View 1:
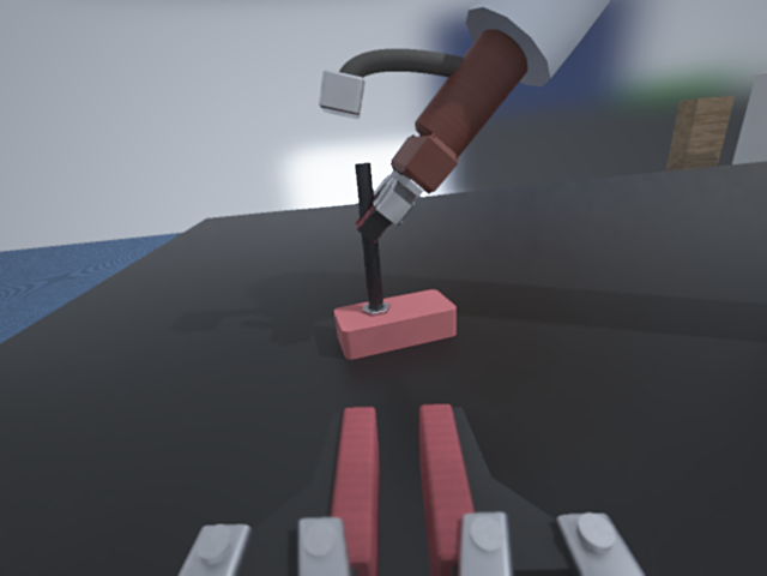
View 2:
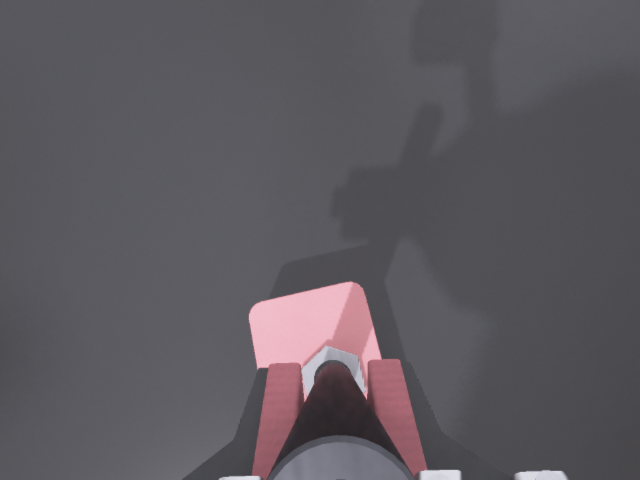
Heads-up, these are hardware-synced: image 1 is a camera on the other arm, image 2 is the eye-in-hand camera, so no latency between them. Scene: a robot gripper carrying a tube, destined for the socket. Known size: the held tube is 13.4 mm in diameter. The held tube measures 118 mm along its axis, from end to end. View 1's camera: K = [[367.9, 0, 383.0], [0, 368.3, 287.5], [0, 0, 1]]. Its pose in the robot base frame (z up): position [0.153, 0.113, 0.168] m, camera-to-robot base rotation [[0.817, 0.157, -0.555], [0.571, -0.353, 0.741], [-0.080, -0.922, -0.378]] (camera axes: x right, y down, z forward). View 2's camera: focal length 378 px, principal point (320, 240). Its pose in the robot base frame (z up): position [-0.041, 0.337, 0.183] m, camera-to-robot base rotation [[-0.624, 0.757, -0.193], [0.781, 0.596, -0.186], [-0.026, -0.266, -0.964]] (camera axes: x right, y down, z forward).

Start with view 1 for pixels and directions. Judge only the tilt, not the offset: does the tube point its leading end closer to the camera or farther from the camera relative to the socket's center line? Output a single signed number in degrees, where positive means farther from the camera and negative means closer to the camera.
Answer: 0
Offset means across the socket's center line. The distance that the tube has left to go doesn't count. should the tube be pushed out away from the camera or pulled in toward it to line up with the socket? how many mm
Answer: pulled in toward the camera, 0.6 mm
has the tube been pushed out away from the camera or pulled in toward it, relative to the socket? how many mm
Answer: pushed out away from the camera, 0.6 mm
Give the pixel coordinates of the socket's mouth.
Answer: (376, 306)
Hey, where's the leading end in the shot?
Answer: (376, 302)
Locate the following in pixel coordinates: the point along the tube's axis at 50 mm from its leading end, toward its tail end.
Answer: (370, 248)
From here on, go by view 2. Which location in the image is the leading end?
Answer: (335, 381)
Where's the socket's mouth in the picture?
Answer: (333, 380)
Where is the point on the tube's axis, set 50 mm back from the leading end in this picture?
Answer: (335, 401)
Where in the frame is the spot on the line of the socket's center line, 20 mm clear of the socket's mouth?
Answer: (333, 385)
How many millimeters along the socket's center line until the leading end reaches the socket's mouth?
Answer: 3.4 mm
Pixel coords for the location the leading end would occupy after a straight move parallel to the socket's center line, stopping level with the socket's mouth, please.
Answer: (334, 381)
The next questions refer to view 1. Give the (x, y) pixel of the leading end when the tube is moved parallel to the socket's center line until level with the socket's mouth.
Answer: (376, 306)
